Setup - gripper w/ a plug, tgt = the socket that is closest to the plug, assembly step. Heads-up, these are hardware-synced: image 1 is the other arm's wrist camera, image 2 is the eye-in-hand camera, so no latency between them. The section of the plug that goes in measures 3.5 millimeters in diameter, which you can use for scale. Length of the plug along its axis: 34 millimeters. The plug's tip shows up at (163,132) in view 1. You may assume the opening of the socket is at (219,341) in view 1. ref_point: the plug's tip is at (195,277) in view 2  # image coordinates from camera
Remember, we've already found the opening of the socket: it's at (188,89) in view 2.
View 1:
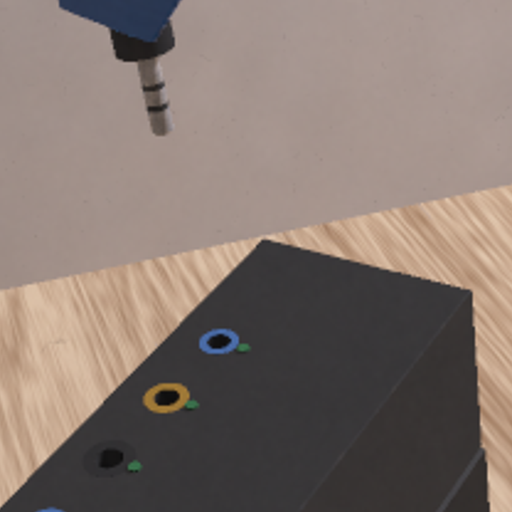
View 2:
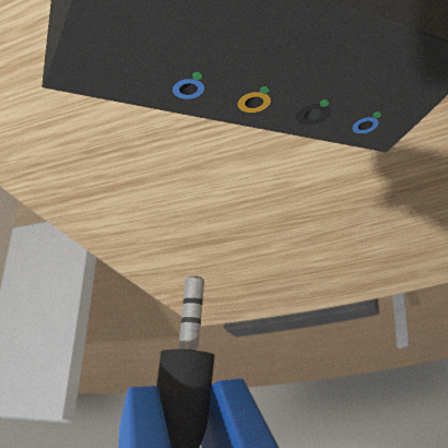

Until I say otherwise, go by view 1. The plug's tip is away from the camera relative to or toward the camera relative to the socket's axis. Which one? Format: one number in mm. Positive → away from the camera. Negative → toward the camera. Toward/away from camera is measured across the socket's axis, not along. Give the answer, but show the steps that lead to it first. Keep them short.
View 1: leading end at (163,132), socket at (219,341)
View 2: leading end at (195,277), socket at (188,89)
Let g be the gap along the axis, d the offset away from view 1's camera, and s the offset to the right in view 1
s ≈ -3.6 mm
In view 1 it looks 33.1 mm out along the axis: 0.8 g + 0.6 d = 33.1
In view 2 it looks -1.0 mm across the axis (right is positive): -0.98 d - 0.21 s = -1.0
Solving: g = 40.0 mm, d = 1.8 mm
Final answer: 1.8

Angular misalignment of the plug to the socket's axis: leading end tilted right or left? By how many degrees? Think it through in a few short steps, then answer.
Leading end at (163,132)
10 mm back along its center line: (150,73)
If it were straight, that would be at (154,76)
The difference has a component of 3.4 px left
At about 6.49 px/mm, that's 3.4 / 6.49 = 0.5 mm
Its rear end leans asin(0.5 / 10) = 3° that way, so its leading end points right
Final answer: Right, 3°

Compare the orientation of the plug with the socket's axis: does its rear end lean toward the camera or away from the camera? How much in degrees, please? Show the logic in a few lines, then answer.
If it were straight, the plug would be seen about 61° from end-on
It's seen about 68° from end-on
Its rear end leans 68 - 61 = 7° away from the camera, so its leading end points toward the camera
Final answer: Away, 7°
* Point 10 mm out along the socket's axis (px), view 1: (211,292)
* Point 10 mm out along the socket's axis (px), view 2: (191,128)
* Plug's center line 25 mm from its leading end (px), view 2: (180,415)
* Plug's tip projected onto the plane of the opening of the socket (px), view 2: (184,100)
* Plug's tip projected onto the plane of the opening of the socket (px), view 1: (196,338)
